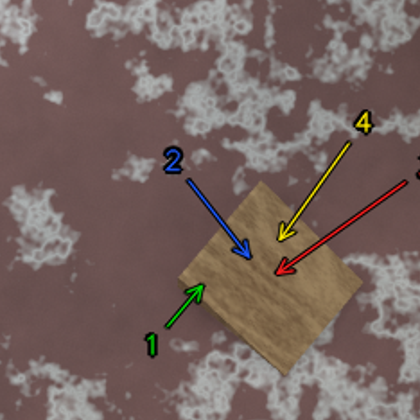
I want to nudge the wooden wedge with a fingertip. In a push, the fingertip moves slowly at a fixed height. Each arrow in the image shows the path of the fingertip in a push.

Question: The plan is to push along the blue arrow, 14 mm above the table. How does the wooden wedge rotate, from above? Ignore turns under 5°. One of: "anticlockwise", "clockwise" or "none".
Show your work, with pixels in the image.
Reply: The push goes from (188, 180) to (248, 256).
In the image, it goes mostly down.
The center of mass is at (257, 269).
The push's line passes through the center of mass.
Pushing down, through the center of mass, slides it with almost no turn.
Answer: none
